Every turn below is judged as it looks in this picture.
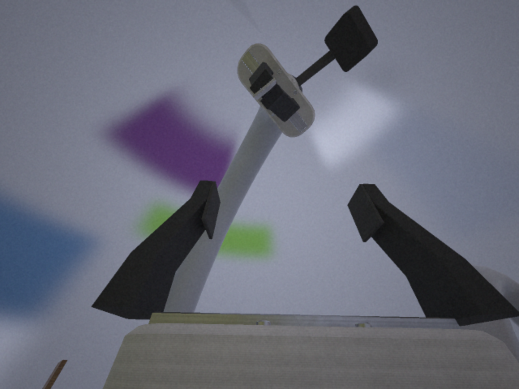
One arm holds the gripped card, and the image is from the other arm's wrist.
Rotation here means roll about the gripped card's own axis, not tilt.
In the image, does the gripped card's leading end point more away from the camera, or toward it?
Toward
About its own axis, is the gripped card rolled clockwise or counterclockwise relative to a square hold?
Clockwise
